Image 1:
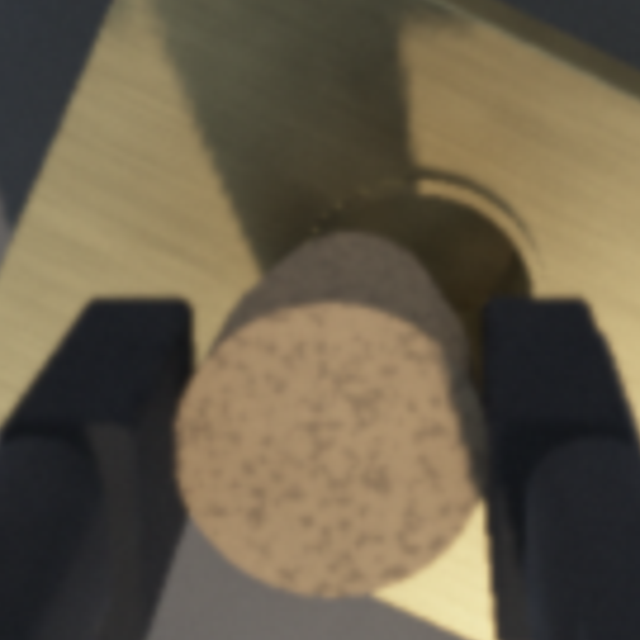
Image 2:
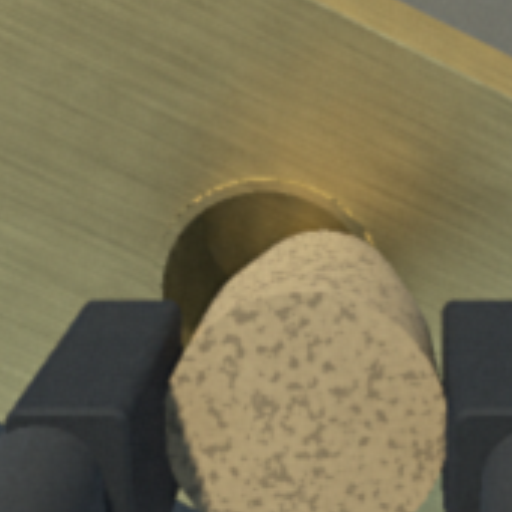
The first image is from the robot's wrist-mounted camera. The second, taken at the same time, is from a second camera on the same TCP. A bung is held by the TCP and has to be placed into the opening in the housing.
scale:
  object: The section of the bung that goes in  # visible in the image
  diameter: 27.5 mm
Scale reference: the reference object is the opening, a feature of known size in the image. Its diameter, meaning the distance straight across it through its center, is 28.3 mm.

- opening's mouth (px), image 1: (418, 307)
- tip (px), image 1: (351, 319)
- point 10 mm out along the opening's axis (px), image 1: (418, 331)
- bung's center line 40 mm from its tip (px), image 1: (333, 444)
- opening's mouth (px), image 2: (267, 294)
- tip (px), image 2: (323, 309)
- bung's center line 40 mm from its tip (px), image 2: (306, 420)
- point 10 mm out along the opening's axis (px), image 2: (261, 317)
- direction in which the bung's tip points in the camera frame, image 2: [0.00, -0.30, 0.95]
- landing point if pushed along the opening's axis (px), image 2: (325, 296)
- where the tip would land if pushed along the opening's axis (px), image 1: (354, 305)
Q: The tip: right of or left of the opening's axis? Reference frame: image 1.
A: left
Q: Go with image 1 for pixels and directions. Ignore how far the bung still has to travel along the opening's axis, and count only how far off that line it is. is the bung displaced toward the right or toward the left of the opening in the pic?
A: toward the left
